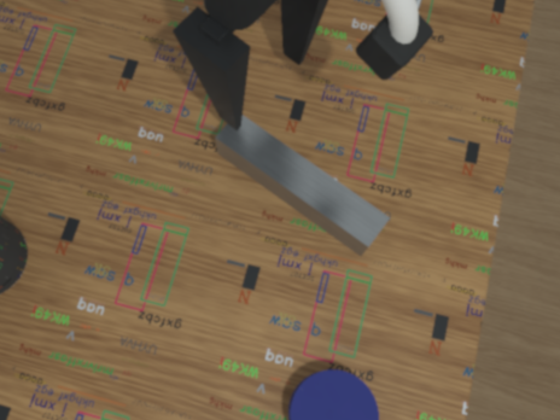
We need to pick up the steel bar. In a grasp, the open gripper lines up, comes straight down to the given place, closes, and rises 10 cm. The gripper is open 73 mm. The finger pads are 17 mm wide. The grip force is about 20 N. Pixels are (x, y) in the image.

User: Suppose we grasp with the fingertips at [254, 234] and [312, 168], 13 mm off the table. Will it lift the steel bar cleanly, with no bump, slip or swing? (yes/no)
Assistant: yes
